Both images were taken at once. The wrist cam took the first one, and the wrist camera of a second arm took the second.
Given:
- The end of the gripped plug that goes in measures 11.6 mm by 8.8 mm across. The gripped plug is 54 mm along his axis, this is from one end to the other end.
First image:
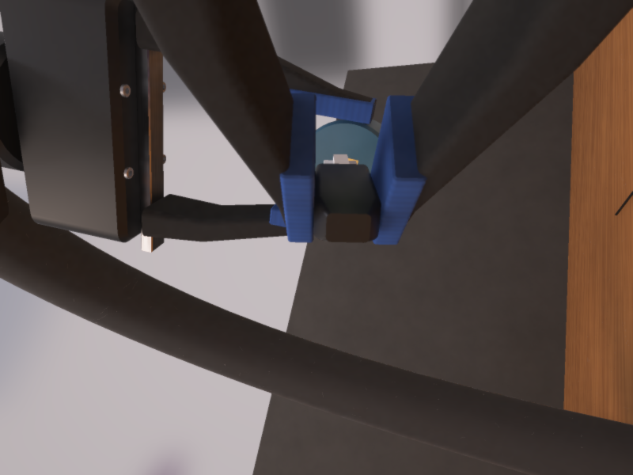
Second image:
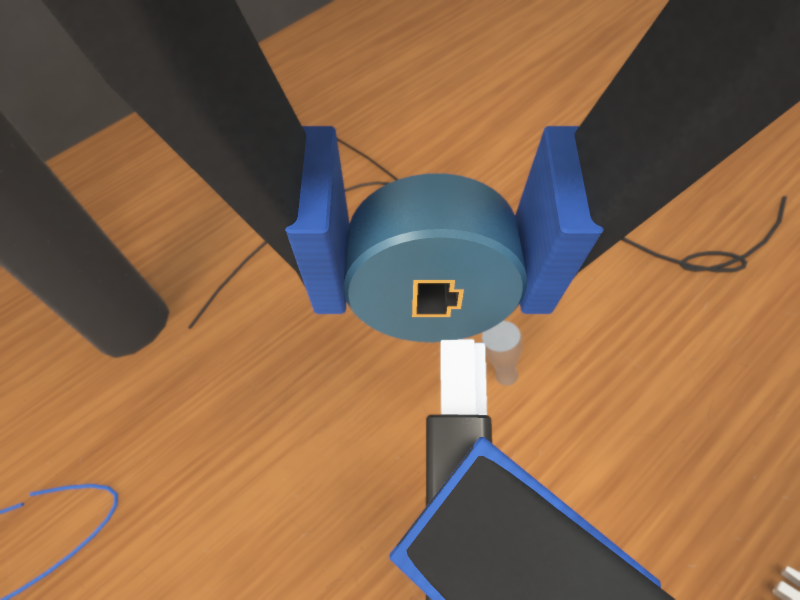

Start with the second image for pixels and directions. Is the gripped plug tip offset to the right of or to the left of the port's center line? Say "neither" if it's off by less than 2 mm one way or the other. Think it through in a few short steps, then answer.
Tip at [458, 345], port at [432, 299]
Gap along the axis ≈ 12.2 mm
Pushed straight in, it lands at [454, 299]
Its miss has a component of 21.7 px right
Scale that way ≈ 4.44 px/mm
Offset = 21.7 / 4.44 = 4.9 mm
Answer: right
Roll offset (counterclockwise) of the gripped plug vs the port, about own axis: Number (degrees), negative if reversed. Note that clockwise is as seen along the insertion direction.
7
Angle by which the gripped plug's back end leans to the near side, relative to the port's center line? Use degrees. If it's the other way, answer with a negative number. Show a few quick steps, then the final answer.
If it were straight, the gripped plug would be seen about 59° from end-on
It's seen about 78° from end-on
Its back end leans 78 - 59 = 19° to the far side, so its tip points to the near side
Answer: -19
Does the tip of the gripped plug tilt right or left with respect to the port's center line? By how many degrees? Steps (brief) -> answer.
Tip at [458, 345]
20 mm back along its center line: [459, 443]
If it were straight, that would be at [465, 436]
The difference has a component of 5.4 px left
At about 5.16 px/mm, that's 5.4 / 5.16 = 1.0 mm
Its back end leans asin(1.0 / 20) = 3° that way, so its tip points right
Answer: right, 3°
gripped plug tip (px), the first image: [339, 169]
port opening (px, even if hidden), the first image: [346, 174]
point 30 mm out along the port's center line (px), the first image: [322, 193]
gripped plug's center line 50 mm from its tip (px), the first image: [347, 222]
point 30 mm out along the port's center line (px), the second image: [438, 425]
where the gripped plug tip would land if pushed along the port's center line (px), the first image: [348, 162]
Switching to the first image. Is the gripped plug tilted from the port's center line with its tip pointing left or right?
left
